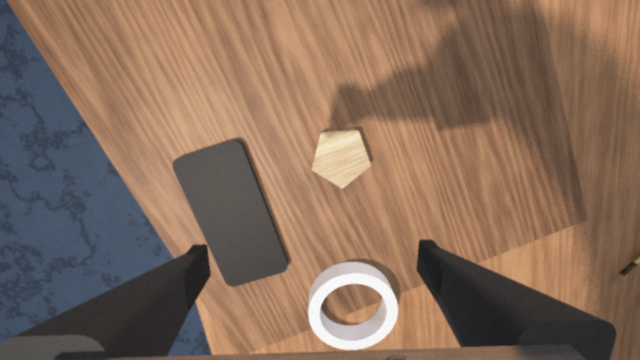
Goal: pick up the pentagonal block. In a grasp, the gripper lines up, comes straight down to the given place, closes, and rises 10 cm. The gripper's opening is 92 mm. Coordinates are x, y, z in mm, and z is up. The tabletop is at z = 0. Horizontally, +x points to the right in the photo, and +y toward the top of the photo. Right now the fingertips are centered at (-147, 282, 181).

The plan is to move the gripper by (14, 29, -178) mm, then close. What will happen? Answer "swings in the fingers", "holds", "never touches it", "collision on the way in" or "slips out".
holds

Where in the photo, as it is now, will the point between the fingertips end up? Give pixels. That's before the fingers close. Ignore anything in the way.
(326, 141)

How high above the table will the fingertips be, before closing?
3 mm
